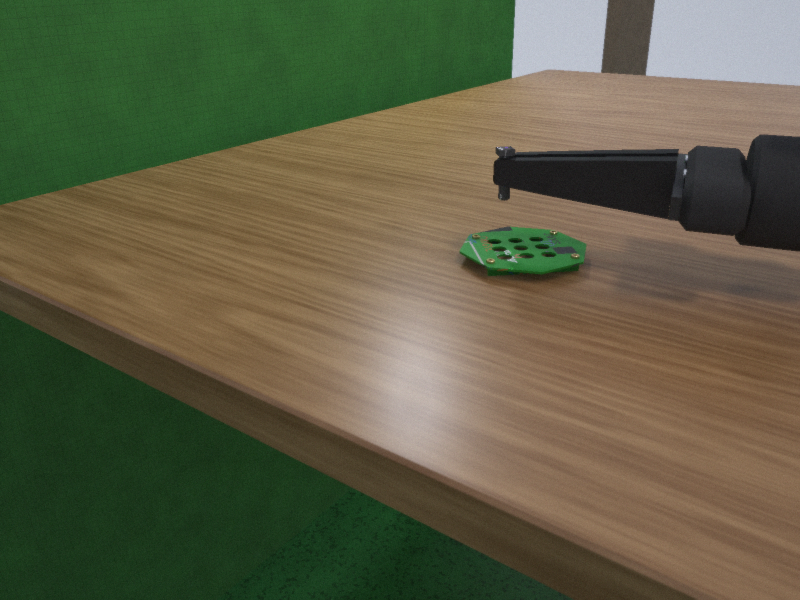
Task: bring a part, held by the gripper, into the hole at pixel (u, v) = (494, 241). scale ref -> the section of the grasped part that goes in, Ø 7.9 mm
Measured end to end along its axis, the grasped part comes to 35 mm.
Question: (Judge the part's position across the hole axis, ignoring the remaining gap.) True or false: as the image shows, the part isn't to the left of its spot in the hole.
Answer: True
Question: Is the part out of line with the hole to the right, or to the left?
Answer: right
